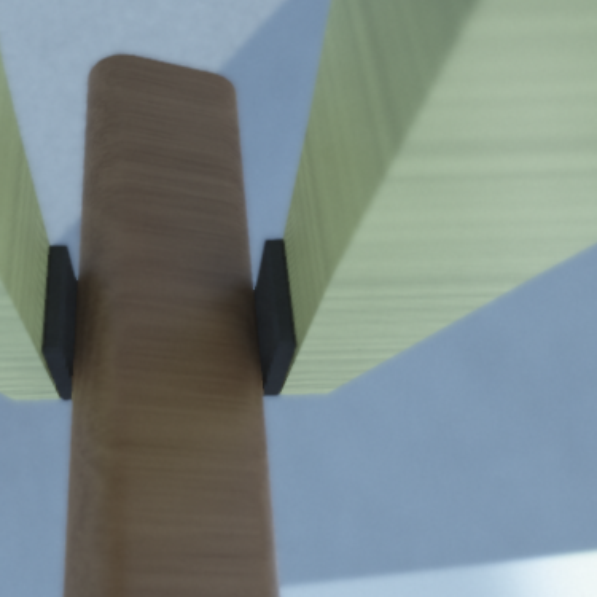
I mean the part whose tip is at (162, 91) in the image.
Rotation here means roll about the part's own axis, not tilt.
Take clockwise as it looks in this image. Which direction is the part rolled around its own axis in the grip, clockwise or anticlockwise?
clockwise
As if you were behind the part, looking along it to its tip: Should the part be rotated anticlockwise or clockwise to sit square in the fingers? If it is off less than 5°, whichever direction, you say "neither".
anticlockwise
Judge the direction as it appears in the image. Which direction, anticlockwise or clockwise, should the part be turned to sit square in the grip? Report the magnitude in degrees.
anticlockwise, 18°
